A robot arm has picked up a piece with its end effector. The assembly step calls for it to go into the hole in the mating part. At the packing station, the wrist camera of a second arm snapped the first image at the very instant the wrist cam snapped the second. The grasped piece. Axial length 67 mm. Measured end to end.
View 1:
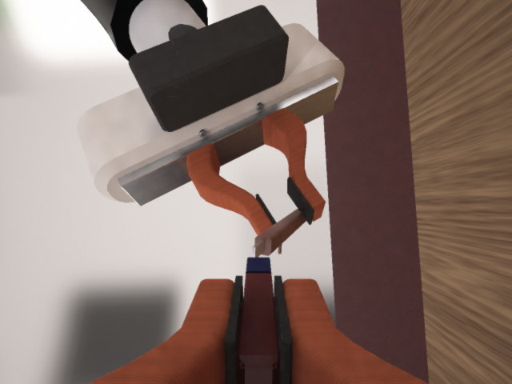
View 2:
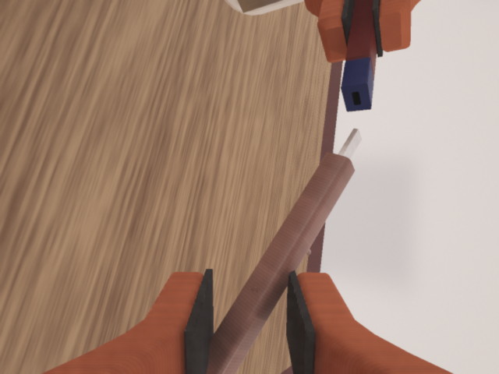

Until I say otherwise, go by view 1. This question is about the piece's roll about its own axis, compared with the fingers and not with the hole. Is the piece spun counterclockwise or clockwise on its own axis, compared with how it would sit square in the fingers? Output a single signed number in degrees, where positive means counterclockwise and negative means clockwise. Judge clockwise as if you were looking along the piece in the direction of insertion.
34

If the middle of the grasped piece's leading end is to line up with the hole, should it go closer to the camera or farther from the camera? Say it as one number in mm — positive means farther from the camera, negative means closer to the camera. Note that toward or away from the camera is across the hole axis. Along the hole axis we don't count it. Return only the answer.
1.0

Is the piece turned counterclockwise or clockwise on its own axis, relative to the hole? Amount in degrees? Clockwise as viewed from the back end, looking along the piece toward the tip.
counterclockwise, 3°

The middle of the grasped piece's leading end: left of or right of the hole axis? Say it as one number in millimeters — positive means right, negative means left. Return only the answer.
-1.7

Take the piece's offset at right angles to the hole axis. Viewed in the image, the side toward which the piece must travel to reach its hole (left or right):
Right

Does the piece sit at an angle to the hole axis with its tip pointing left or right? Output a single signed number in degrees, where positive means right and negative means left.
-22

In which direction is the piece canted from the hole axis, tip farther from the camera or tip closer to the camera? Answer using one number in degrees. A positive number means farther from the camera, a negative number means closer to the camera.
-1

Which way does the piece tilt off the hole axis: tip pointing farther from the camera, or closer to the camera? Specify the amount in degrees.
closer, 1°
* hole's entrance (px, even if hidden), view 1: [258, 273]
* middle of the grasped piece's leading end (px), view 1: [253, 253]
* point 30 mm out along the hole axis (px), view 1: [258, 240]
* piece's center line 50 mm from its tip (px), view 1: [293, 221]
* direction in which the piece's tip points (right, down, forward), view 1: [-0.37, 0.12, -0.92]
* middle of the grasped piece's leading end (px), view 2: [357, 133]
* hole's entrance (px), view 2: [356, 98]
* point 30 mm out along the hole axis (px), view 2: [343, 196]
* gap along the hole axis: 13.1 mm
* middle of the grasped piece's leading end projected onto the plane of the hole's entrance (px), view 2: [362, 94]
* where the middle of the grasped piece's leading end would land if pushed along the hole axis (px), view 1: [252, 269]
